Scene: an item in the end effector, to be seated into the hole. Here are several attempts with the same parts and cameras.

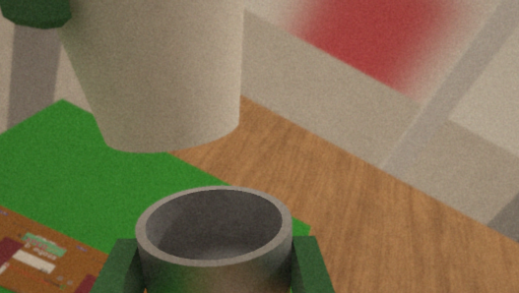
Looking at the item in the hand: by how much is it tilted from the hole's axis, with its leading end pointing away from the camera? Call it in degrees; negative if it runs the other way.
-2

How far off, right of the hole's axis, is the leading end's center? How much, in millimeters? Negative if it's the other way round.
-8
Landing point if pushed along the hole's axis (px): (182, 206)
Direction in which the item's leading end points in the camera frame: [0.10, 0.85, 0.52]

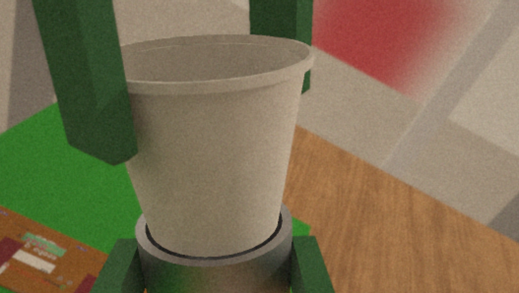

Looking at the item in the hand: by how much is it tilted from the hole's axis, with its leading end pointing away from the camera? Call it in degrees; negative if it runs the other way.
0

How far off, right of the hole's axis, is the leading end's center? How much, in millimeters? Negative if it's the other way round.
0
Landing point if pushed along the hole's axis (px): (214, 220)
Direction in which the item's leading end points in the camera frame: [0.04, 0.84, 0.54]

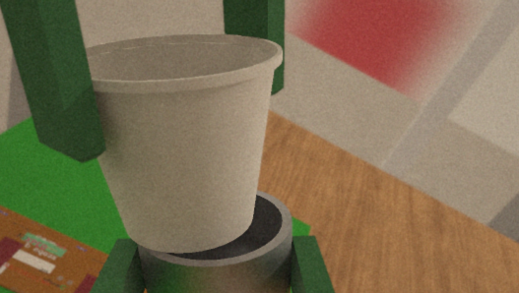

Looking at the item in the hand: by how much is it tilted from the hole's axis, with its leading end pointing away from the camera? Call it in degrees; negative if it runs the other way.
0

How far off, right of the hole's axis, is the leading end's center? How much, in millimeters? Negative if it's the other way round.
-6
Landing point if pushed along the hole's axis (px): (189, 217)
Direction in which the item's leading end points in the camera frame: [0.04, 0.84, 0.54]
